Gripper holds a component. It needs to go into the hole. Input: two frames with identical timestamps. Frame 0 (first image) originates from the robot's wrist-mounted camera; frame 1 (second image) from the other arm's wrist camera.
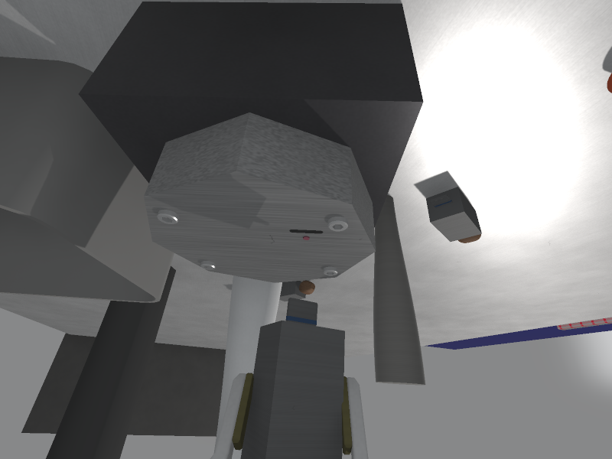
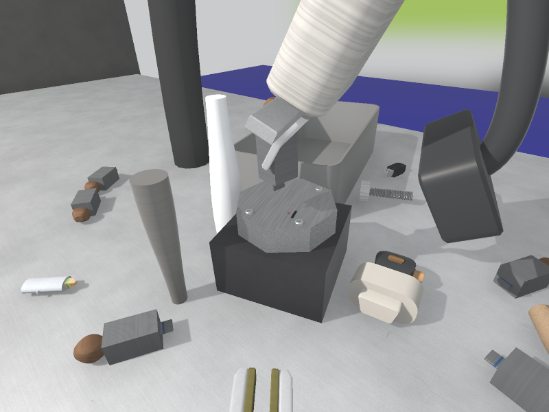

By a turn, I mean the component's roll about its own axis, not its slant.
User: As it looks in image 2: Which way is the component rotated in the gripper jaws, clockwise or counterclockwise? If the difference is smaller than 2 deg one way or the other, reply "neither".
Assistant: Clockwise

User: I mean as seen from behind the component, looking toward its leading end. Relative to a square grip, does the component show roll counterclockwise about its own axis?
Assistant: No
